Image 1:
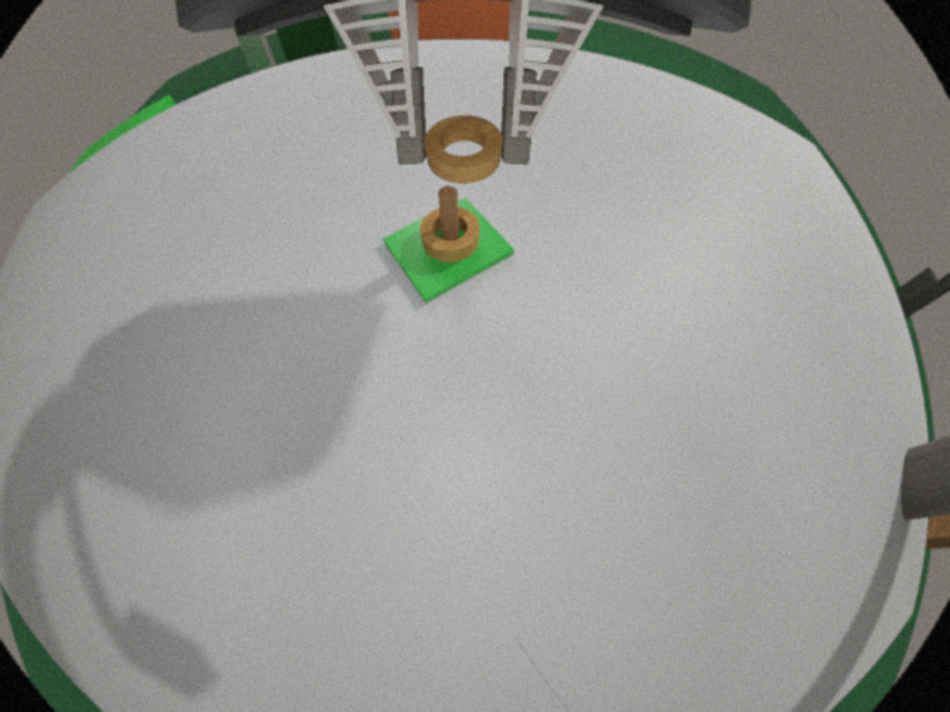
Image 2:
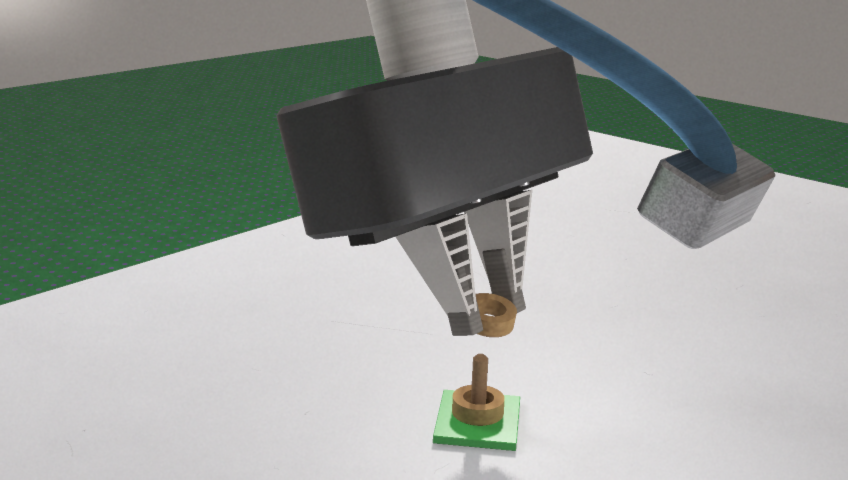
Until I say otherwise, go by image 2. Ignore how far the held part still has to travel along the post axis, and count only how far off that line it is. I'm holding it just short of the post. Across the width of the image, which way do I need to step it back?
To the left.

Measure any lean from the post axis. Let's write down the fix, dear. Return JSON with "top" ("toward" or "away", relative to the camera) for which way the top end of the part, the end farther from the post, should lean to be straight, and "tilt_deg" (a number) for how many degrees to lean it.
{"top": "away", "tilt_deg": 8}

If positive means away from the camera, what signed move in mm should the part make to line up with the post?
-5.4 mm

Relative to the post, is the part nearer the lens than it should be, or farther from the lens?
Farther

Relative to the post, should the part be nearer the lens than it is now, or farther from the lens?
Nearer

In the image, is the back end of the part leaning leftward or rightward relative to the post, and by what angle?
Rightward, 7°

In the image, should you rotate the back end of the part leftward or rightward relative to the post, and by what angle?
Leftward, 7°

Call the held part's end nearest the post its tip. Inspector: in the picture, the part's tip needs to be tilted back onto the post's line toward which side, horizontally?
Right
